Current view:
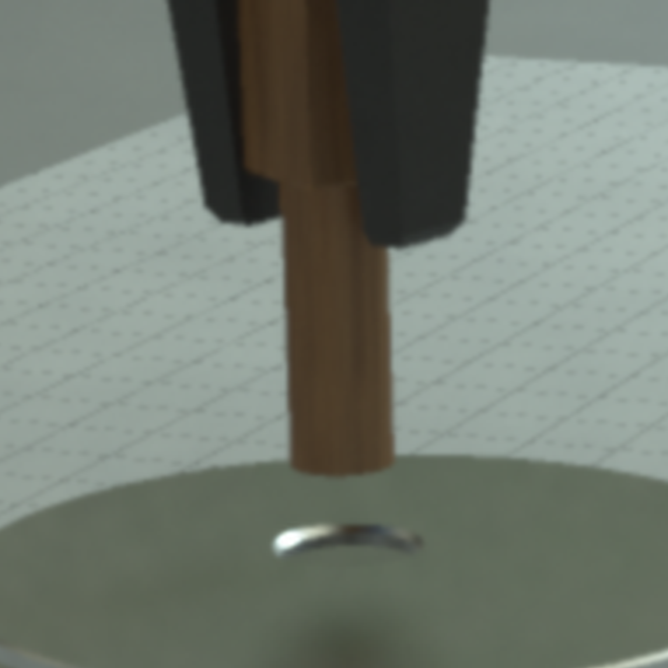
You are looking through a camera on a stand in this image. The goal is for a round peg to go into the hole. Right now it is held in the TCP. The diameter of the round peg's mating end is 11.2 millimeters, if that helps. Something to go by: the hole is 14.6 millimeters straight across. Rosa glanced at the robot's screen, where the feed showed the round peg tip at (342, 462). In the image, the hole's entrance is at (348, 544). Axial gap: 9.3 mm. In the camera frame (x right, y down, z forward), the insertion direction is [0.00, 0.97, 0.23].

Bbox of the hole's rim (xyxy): [280, 526, 417, 564]
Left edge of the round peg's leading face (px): (289, 464)
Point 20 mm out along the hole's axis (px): (344, 362)
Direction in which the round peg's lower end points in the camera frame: [0.01, 0.97, 0.23]
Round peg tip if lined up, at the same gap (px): (346, 460)
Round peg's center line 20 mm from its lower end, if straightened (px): (337, 278)
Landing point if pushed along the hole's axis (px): (344, 547)
